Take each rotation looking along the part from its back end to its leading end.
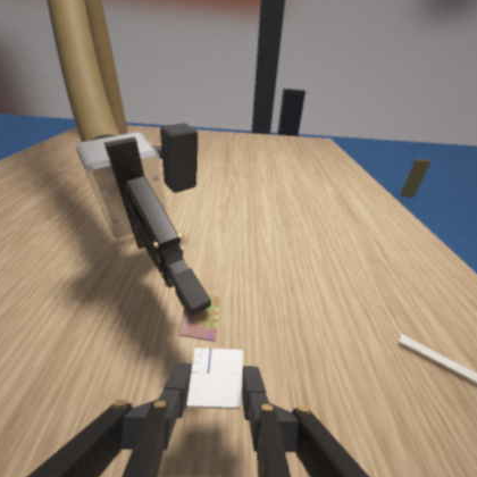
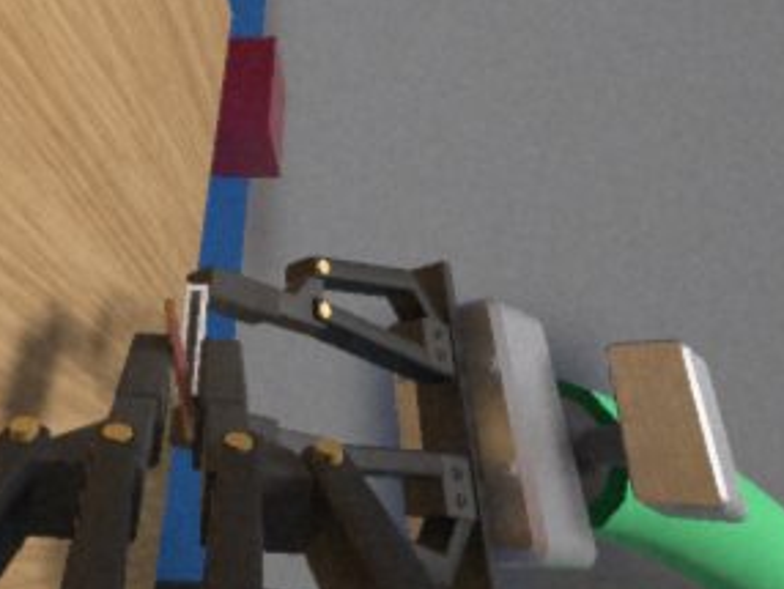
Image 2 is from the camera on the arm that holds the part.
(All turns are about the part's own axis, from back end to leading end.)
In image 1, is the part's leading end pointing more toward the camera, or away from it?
Toward
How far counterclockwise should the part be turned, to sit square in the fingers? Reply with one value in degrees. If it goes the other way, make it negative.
-19
